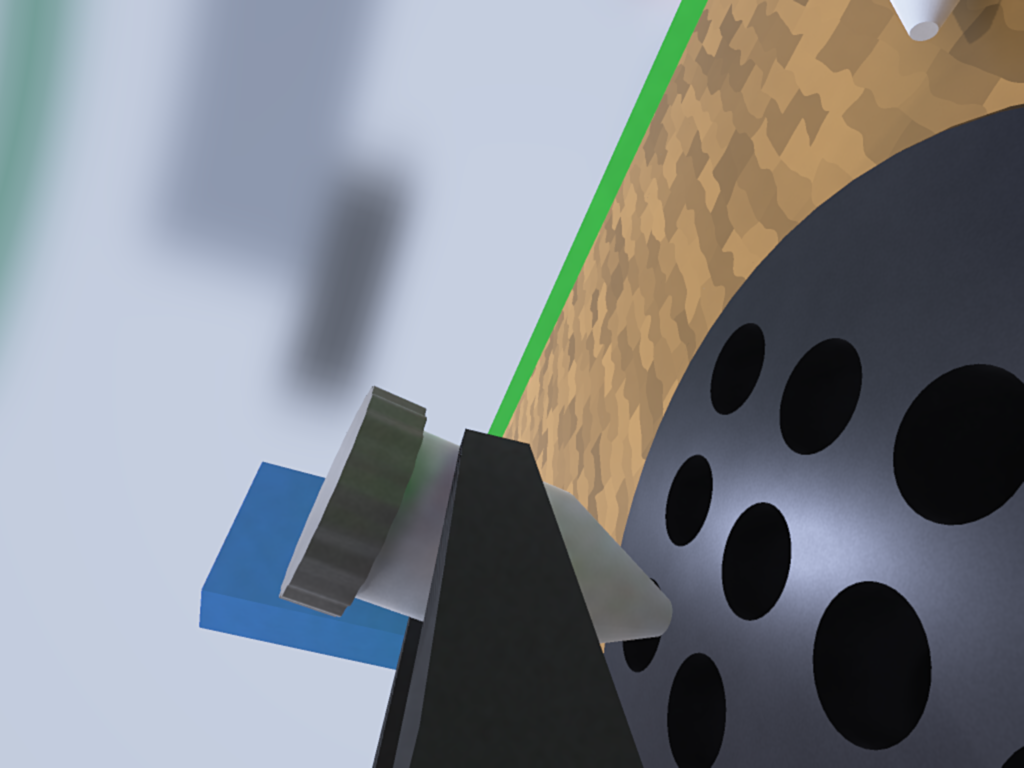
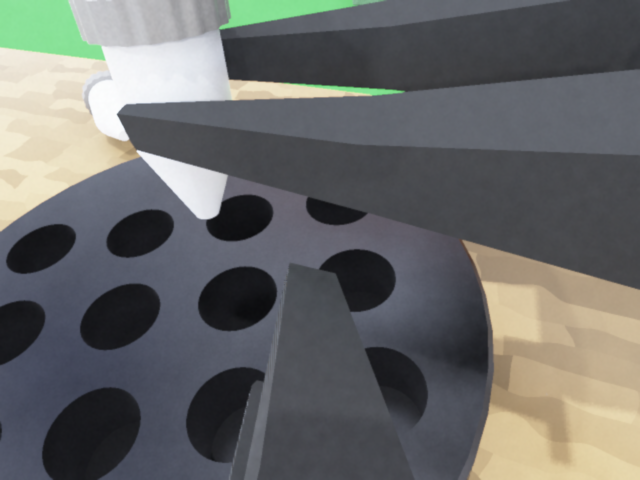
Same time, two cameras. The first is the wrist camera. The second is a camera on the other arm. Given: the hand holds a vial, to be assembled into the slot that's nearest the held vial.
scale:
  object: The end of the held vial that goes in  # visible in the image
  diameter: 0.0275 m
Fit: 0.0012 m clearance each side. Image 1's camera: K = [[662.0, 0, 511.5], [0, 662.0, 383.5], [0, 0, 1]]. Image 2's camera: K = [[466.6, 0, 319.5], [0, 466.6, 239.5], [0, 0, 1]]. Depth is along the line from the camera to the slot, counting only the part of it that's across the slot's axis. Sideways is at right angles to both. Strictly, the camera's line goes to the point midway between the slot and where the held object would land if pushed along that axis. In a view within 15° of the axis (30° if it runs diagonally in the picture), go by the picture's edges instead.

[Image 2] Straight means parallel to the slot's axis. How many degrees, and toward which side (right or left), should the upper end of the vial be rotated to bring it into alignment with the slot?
5.7° to the left
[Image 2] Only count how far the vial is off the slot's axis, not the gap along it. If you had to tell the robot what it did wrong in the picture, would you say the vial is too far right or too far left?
I'd say it's too far right.
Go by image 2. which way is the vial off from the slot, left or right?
right
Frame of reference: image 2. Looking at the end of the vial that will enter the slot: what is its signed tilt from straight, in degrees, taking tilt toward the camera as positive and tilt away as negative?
7.0°
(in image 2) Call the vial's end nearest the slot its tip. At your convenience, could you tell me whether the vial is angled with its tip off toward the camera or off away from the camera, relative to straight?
Toward
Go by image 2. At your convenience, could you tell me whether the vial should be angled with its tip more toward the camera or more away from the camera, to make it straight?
Away
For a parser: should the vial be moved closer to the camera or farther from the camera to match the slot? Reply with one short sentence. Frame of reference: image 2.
It should be moved farther from the camera.
